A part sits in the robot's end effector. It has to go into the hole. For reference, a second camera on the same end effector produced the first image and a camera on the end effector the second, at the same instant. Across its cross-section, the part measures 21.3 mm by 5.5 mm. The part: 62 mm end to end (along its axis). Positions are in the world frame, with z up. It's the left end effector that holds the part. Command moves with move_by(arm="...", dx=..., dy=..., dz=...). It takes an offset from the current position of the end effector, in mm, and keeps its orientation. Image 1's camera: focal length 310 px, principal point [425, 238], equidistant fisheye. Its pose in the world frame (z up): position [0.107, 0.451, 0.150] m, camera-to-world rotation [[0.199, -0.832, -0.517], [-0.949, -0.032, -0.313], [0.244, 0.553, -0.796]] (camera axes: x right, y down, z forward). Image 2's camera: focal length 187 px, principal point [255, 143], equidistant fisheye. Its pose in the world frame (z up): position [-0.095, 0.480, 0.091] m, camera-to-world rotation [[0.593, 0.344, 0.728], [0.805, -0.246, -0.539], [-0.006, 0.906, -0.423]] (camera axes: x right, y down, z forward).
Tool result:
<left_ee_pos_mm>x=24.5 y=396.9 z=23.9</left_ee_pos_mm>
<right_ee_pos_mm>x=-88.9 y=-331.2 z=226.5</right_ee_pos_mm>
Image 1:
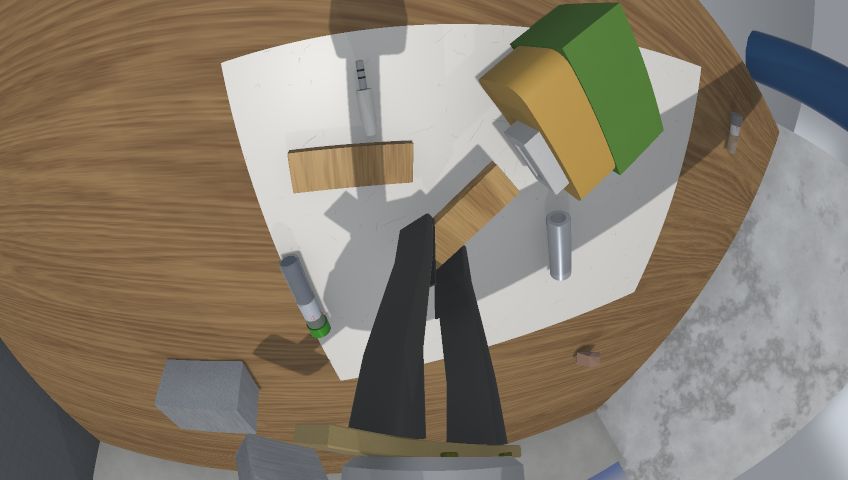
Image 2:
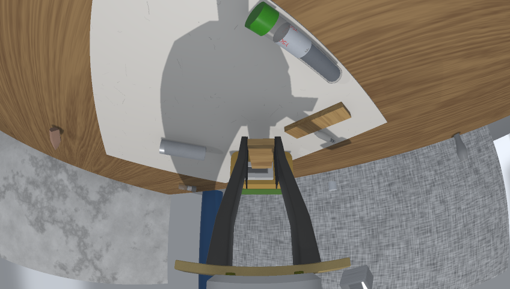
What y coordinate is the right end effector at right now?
-331.2 mm
